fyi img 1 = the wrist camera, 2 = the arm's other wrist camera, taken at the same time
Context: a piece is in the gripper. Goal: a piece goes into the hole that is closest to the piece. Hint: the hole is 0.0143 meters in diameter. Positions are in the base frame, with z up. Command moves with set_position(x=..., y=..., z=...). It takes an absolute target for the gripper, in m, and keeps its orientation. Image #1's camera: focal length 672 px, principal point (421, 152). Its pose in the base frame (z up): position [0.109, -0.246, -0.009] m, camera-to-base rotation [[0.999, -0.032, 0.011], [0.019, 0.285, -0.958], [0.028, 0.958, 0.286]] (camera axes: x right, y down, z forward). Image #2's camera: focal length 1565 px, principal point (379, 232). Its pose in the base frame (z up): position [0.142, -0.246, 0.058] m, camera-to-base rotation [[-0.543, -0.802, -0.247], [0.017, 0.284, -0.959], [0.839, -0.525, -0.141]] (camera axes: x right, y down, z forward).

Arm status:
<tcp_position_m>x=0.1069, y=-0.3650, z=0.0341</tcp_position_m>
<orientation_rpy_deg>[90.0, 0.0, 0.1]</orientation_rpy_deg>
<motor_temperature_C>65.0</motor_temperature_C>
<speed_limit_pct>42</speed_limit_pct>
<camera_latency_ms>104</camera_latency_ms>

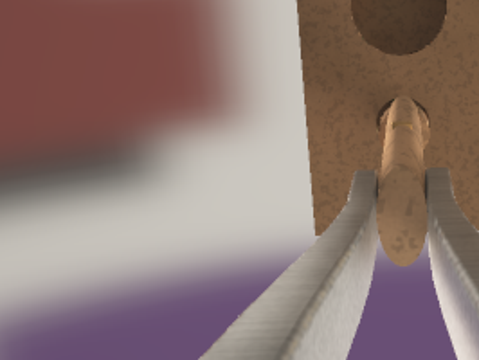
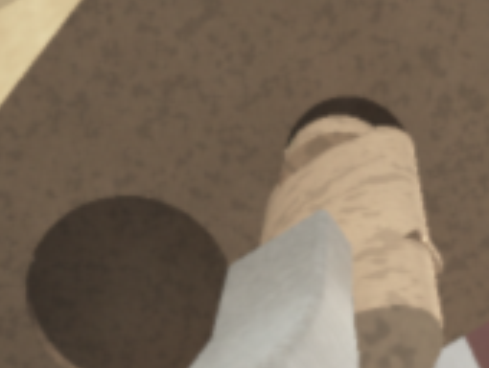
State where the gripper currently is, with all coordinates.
x=0.1069, y=-0.3650, z=0.0341
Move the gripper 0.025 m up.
set_position(x=0.1069, y=-0.3650, z=0.0591)
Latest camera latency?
104 ms
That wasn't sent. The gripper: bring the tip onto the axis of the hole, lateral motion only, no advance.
set_position(x=0.1065, y=-0.3650, z=0.0350)
